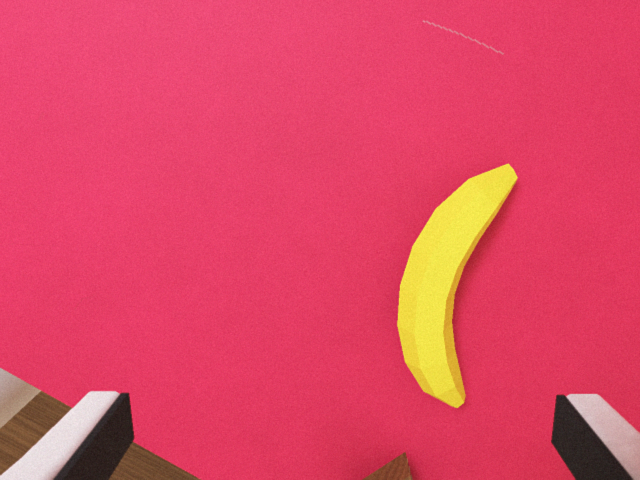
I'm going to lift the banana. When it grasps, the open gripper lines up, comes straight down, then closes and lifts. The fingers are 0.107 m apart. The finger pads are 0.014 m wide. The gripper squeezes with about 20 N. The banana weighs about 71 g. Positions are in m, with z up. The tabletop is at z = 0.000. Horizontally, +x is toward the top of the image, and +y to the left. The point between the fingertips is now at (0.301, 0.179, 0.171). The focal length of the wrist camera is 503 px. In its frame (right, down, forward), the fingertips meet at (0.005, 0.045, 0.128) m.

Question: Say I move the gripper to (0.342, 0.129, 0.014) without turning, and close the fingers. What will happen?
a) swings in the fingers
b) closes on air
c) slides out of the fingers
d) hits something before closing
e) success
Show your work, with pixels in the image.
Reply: Open fingertips: (333, 180) and (535, 178)
Their height above the table: 0.014 m
Way in: clear.
The fingers overlap it by 0.008 m from their tips.
They meet a corner or a slope.
That's too steep for friction to hold.
Answer: c

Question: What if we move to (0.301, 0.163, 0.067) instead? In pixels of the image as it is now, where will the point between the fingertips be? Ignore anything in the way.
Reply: (373, 284)

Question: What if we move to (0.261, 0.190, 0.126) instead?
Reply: (307, 440)

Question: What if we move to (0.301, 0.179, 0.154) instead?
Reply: (339, 382)

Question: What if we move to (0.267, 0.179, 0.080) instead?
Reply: (338, 365)

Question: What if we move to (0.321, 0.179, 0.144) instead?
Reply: (339, 303)

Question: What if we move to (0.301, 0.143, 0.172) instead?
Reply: (482, 422)
